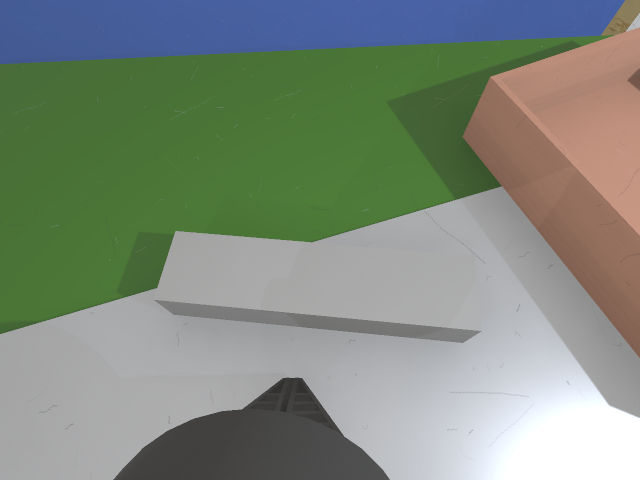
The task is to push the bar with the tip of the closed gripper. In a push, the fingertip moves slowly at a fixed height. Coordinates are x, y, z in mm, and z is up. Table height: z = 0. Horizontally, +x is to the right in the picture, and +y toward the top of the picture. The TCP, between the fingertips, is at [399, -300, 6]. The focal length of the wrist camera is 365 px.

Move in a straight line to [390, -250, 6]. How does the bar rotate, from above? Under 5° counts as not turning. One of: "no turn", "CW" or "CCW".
CW

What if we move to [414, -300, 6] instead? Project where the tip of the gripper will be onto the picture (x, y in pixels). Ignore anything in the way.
[326, 386]
